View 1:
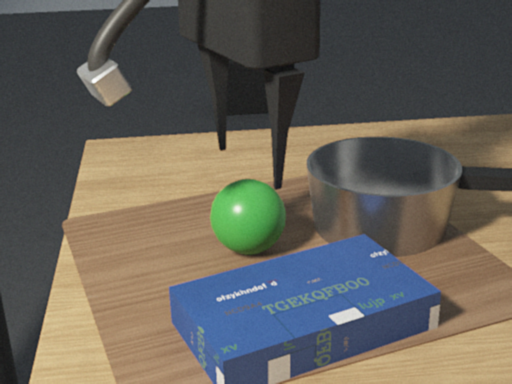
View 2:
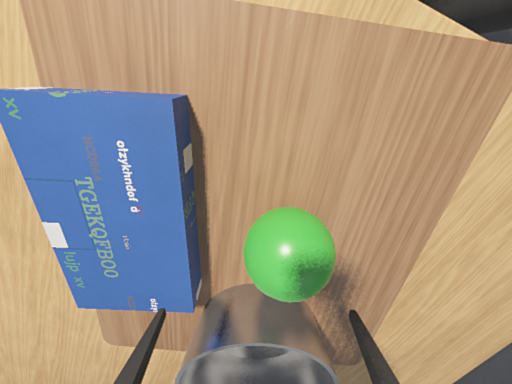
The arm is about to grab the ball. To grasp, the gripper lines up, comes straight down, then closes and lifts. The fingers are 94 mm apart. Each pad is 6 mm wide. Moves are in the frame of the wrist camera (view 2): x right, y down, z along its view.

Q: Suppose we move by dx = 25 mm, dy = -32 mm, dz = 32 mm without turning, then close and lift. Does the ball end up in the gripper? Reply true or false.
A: false

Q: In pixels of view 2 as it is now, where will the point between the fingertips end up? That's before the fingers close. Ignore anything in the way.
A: [296, 237]

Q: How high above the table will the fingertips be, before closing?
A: 49 mm
